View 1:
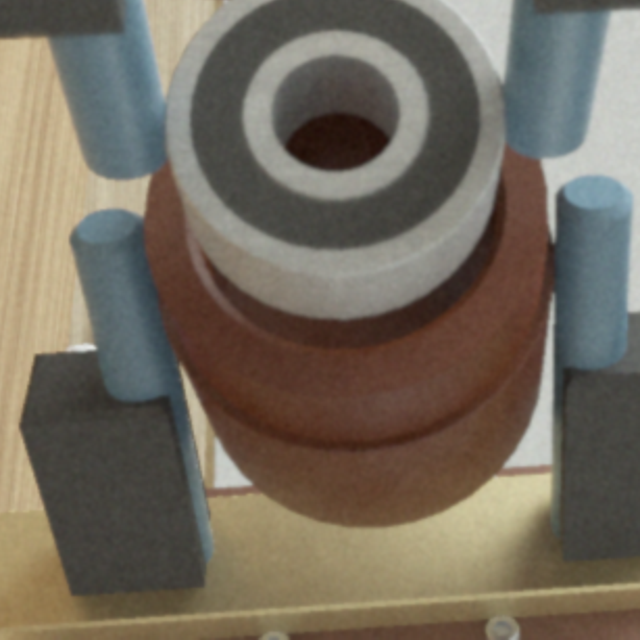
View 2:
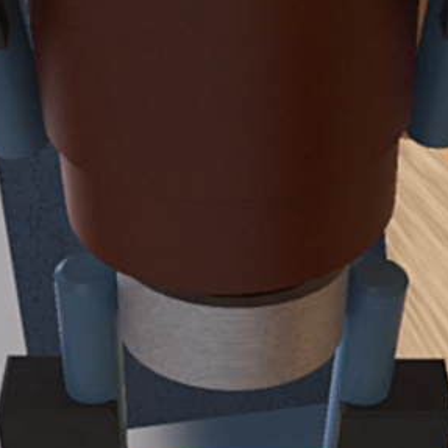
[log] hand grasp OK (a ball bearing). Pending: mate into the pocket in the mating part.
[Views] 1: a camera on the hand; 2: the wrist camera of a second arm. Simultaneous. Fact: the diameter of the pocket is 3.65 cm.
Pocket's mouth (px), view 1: (345, 202)
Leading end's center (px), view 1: (338, 166)
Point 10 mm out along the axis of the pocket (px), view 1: (338, 162)
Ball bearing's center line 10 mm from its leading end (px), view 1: (336, 130)
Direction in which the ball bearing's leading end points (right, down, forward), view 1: [-0.01, 0.41, 0.91]
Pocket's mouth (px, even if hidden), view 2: (231, 190)
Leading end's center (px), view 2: (233, 242)
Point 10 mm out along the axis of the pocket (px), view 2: (233, 244)
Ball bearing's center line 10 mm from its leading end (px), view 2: (232, 296)
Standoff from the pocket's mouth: 9.5 mm
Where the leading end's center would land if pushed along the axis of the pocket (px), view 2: (231, 191)
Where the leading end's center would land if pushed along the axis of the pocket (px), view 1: (345, 204)
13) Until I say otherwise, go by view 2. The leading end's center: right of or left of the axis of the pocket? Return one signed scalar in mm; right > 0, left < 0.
0.0
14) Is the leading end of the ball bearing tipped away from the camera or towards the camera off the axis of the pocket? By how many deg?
Away, 5.9°
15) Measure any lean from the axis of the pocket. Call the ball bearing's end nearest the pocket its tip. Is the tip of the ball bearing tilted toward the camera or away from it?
away
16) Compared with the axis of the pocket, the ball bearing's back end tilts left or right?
Left
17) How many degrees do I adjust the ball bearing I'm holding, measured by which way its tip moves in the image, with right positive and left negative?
-3.1°
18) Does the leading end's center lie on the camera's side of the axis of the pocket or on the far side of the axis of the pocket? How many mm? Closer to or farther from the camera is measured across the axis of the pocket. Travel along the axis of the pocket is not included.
Camera's side, 0.2 mm
